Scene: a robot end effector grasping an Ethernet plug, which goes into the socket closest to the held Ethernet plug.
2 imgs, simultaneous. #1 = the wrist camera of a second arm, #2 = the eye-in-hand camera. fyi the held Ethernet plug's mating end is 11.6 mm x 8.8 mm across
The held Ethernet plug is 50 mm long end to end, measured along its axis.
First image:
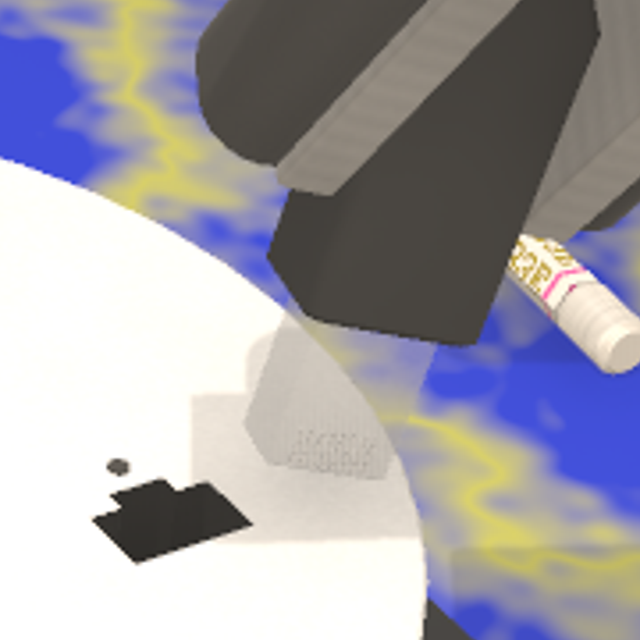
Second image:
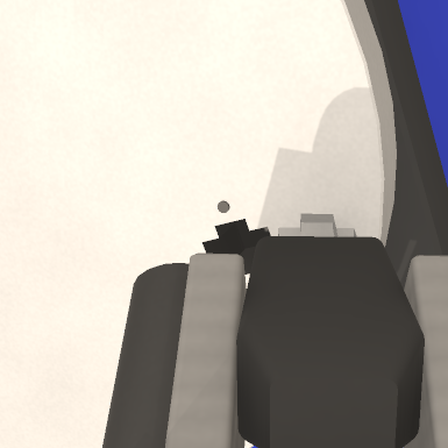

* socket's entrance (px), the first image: (172, 521)
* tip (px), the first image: (312, 455)
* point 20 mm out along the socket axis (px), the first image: (194, 326)
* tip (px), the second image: (316, 247)
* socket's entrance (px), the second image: (241, 254)
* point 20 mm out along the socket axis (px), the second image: (194, 308)
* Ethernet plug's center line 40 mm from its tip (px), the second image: (327, 365)
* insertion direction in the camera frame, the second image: [0.25, -0.34, 0.91]
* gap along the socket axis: 3.1 mm
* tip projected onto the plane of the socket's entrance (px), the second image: (320, 240)
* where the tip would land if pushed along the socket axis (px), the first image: (308, 483)
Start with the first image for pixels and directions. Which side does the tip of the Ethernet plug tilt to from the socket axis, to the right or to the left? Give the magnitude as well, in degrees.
left, 12 degrees
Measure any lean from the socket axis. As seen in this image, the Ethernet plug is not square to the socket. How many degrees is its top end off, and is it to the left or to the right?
12 degrees, to the right
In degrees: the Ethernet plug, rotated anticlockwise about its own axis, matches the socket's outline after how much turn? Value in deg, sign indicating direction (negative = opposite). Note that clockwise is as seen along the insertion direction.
+18
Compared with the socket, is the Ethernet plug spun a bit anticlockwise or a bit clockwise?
clockwise
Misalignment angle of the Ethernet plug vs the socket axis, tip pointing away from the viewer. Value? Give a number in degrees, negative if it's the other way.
-11
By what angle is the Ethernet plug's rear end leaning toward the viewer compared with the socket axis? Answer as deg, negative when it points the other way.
-11
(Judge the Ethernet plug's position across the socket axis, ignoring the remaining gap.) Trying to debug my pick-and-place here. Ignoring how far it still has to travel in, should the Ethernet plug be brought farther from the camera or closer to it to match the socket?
Closer
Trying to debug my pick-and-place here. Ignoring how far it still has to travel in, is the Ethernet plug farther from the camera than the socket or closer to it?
Farther
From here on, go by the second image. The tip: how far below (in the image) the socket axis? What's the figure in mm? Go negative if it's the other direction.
-3.8
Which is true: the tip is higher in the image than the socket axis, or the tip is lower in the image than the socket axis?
higher
